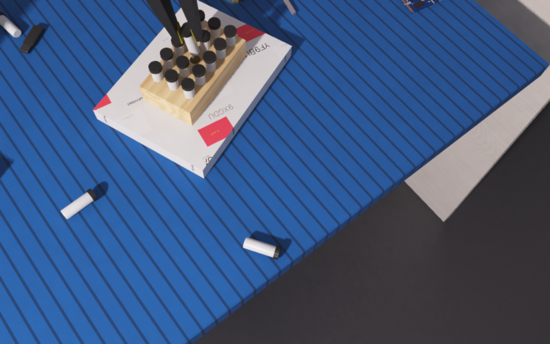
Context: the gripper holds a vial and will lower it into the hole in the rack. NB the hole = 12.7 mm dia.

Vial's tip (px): (194, 52)
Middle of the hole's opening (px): (195, 59)
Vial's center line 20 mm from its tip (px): (190, 40)
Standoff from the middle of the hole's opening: 9.4 mm
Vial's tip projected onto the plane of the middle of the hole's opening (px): (195, 56)
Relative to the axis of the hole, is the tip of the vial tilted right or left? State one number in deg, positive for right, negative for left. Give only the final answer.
9
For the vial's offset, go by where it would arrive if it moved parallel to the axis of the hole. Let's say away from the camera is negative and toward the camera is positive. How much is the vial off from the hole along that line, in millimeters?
-3.7 mm
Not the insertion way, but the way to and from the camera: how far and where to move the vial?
3.7 mm closer to the camera
